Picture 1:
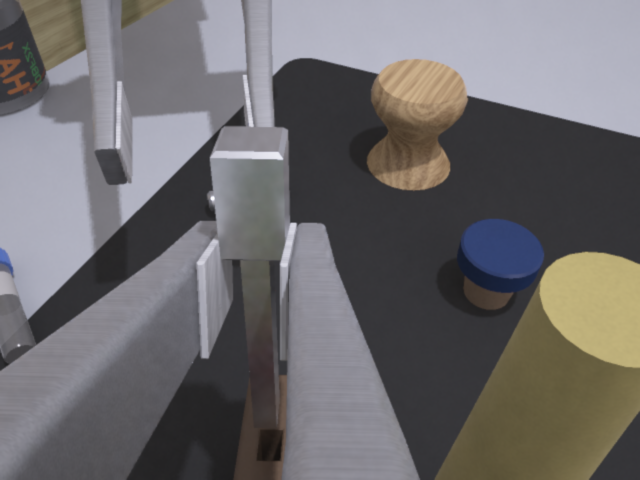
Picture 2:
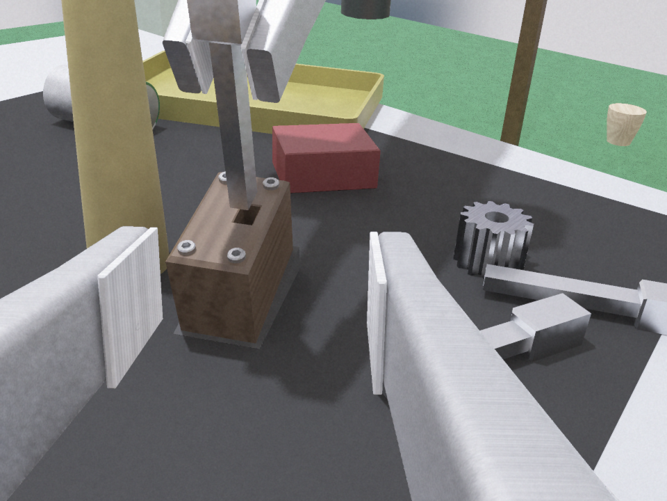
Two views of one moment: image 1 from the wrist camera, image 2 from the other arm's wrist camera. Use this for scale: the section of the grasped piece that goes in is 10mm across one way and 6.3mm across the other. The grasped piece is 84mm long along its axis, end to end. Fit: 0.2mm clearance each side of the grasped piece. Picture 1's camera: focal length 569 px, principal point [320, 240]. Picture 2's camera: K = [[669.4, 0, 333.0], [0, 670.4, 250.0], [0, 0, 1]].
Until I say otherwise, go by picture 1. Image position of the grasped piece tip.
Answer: [267, 413]
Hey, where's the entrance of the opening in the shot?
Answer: [269, 443]
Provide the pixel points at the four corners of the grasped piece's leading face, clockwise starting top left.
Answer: [257, 399], [279, 399], [276, 428], [253, 427]
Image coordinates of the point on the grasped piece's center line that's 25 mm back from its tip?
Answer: [263, 349]
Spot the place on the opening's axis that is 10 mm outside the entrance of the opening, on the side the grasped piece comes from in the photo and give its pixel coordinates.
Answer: [268, 421]
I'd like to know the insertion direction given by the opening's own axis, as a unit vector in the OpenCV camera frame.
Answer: [-0.01, 0.83, 0.56]
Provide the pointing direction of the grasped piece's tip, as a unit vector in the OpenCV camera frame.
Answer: [-0.01, 0.83, 0.56]
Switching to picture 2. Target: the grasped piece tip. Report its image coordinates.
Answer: [243, 199]
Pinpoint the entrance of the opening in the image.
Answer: [246, 213]
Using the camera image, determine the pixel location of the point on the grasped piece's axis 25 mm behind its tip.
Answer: [236, 135]
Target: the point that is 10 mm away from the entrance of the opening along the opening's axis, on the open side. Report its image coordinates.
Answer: [244, 190]
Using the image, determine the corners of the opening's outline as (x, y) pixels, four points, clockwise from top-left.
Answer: [242, 203], [260, 205], [251, 224], [232, 221]
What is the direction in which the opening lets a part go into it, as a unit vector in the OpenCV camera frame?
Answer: [0.00, 0.74, 0.67]
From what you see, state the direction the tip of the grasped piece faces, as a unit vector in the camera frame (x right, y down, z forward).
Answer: [0.00, 0.74, 0.67]
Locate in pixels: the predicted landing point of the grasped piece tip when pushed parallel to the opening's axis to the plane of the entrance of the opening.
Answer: [246, 220]
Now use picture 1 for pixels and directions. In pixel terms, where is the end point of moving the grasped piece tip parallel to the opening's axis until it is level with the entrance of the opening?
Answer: [268, 433]
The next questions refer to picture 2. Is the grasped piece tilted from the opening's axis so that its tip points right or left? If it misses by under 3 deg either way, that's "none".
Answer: none
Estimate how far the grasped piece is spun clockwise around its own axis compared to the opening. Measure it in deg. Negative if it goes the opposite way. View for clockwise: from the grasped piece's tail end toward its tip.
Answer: 0.2
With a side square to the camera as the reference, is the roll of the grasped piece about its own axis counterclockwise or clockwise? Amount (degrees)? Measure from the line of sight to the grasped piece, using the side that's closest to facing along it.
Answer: 22.0 deg clockwise
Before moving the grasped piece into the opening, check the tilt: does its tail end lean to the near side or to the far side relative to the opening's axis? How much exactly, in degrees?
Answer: 0.0 deg
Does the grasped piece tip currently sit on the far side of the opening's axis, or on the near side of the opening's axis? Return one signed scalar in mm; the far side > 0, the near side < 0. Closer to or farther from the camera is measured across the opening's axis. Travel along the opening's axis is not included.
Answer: -3.6
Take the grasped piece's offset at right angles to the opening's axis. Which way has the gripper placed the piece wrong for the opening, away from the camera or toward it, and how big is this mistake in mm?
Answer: Toward the camera, 3.6 mm.
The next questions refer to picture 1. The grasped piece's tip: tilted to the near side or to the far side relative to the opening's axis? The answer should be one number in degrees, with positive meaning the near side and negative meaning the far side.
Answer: 0.0
